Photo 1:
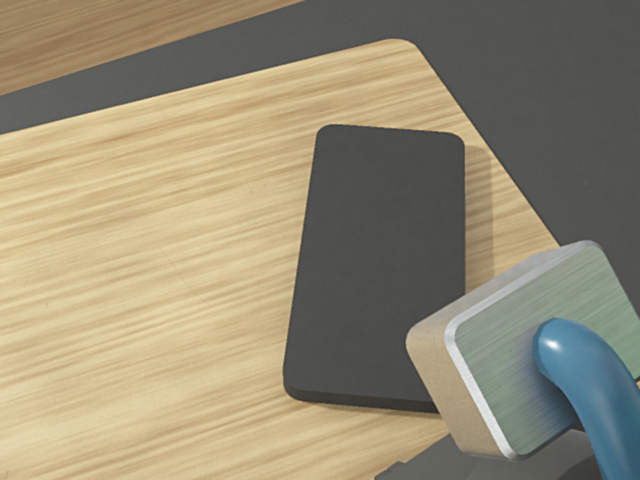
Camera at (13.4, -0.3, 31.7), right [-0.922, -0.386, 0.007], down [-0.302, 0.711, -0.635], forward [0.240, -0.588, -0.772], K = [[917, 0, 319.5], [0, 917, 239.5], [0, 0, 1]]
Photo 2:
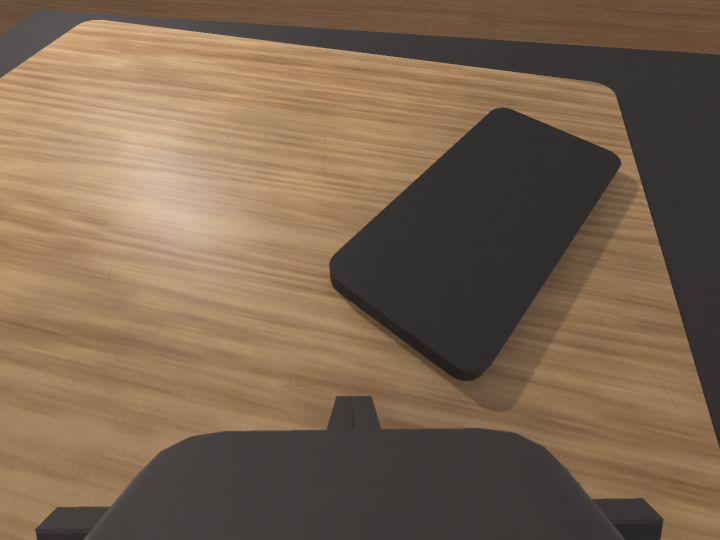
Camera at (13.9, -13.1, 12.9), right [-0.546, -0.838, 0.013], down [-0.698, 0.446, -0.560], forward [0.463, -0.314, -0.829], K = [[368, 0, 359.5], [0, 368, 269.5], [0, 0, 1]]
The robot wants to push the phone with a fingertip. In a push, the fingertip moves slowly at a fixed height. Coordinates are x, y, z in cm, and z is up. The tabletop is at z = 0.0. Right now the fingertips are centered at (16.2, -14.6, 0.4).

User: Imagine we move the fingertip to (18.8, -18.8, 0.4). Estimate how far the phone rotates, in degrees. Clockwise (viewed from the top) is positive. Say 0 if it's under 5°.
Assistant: 0
